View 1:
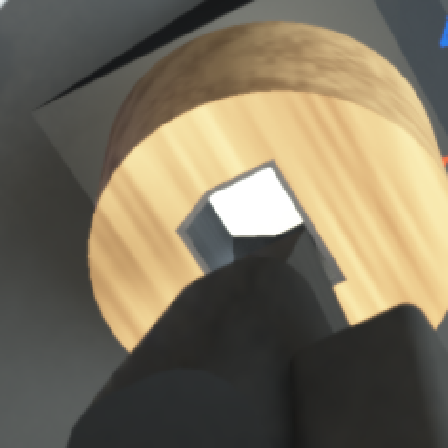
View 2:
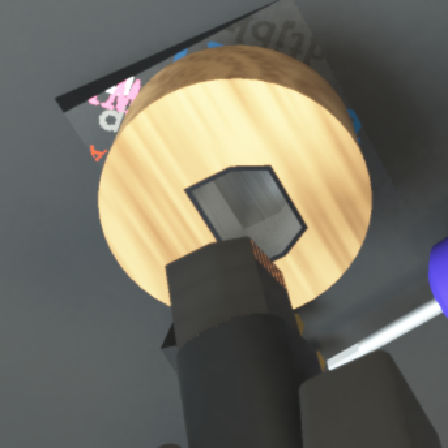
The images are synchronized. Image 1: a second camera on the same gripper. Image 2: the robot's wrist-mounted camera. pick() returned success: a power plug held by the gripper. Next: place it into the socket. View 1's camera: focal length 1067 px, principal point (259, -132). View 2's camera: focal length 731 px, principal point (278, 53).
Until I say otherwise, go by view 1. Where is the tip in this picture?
(289, 325)
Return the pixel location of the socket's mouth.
(256, 246)
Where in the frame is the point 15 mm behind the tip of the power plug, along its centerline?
(265, 376)
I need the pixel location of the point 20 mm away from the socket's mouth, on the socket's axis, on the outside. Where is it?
(261, 360)
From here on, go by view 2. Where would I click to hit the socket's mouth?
(250, 215)
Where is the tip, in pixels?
(229, 271)
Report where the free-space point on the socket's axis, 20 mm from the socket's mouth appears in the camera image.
(250, 281)
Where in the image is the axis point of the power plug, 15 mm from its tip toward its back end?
(249, 357)
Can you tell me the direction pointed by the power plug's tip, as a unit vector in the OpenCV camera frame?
[-0.24, -0.63, 0.74]
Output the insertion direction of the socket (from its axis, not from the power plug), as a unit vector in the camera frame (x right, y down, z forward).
[-0.03, -0.31, 0.95]
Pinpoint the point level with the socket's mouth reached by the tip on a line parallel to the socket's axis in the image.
(232, 220)
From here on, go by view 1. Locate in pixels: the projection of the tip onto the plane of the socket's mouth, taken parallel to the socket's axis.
(282, 239)
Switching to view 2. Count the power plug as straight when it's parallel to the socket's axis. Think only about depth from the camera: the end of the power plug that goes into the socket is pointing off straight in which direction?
Toward the camera
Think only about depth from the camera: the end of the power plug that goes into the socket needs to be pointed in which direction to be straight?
Away from the camera
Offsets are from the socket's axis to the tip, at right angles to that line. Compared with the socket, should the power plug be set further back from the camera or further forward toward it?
Further forward
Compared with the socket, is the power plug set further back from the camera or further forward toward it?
Further back
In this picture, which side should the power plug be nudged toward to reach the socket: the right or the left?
It should be nudged toward the right.
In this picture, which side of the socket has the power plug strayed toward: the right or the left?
It has strayed toward the left.
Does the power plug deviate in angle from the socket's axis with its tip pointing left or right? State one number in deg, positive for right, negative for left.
-13.4
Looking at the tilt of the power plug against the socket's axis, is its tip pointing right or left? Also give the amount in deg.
13.4° left
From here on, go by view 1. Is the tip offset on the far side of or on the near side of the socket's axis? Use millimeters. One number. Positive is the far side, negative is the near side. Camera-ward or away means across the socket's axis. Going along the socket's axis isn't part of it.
-0.8
